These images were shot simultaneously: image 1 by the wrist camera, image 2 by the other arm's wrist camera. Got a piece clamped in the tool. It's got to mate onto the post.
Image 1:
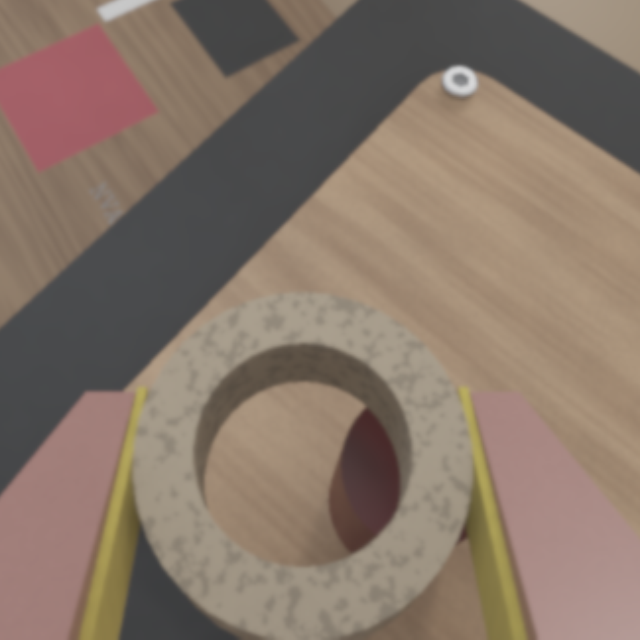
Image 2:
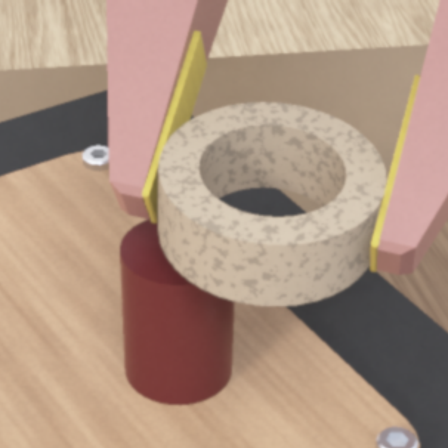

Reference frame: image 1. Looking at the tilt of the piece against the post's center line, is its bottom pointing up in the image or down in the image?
down
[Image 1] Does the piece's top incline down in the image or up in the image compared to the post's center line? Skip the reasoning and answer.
up
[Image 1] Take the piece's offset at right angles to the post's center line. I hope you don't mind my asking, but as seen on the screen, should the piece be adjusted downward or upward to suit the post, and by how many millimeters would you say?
Upward, 2 mm
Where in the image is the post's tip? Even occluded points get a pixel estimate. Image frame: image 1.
[418, 466]
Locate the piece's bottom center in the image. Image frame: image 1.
[302, 477]
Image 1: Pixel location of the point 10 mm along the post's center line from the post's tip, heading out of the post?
[432, 448]
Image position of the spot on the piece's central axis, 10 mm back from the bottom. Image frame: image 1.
[302, 451]
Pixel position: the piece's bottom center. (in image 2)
[268, 231]
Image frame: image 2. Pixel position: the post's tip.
[178, 248]
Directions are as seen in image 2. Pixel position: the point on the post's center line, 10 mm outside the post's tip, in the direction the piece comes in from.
[178, 194]
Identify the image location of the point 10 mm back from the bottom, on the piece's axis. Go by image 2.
[272, 179]
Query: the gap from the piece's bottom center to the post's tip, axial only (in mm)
5
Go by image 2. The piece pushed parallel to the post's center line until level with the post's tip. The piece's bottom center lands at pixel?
[266, 257]
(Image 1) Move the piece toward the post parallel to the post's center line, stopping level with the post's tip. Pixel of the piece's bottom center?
[301, 485]
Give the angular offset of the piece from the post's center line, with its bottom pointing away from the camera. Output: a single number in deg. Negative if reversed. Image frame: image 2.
4
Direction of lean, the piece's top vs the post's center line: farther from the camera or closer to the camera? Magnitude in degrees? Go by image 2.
4° closer
